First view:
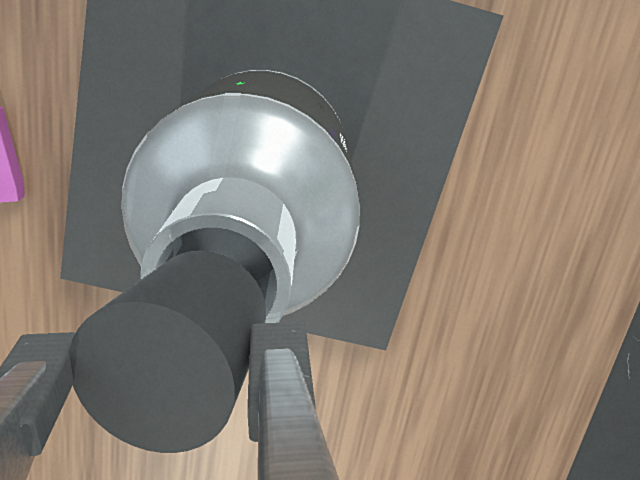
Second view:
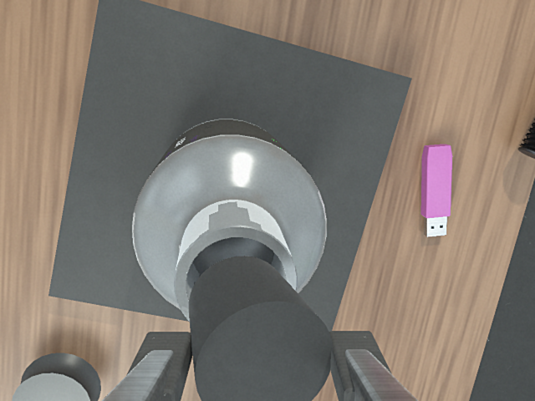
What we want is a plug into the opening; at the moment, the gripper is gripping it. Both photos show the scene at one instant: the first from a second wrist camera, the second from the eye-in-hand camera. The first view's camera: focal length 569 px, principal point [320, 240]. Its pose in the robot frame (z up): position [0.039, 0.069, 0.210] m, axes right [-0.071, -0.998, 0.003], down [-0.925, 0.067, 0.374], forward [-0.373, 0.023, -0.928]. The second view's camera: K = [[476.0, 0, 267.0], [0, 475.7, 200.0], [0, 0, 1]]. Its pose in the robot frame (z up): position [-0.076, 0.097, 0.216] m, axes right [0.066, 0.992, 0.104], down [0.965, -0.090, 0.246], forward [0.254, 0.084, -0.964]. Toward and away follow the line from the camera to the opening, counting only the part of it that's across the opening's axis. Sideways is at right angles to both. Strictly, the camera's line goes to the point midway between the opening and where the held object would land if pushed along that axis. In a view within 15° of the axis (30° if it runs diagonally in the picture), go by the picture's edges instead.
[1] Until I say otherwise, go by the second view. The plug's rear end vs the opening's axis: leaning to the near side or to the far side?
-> far side
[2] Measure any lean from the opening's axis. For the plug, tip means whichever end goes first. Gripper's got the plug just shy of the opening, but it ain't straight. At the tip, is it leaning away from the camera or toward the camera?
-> Toward
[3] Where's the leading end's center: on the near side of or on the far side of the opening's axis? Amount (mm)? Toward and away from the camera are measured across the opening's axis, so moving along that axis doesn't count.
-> 0 mm
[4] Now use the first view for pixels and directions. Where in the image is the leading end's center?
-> [207, 307]
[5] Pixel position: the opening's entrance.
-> [215, 284]
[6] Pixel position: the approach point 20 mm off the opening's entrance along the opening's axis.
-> [199, 328]
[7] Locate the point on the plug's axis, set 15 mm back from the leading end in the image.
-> [180, 341]
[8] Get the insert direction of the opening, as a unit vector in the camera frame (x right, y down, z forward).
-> [0.00, -0.37, 0.93]
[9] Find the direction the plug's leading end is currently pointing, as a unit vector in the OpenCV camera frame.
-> [0.16, -0.33, 0.93]
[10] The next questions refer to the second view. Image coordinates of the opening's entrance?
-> [236, 284]
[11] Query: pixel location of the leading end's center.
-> [238, 301]
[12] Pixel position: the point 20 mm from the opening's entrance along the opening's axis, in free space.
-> [240, 318]
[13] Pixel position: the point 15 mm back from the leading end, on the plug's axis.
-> [251, 332]
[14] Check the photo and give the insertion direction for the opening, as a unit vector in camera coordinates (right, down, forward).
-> [-0.10, -0.25, 0.96]
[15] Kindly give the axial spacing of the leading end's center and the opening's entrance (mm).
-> 11
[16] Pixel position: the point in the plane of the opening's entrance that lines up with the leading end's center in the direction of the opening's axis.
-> [236, 284]
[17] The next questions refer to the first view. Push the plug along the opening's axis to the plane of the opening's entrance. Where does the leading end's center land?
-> [215, 284]
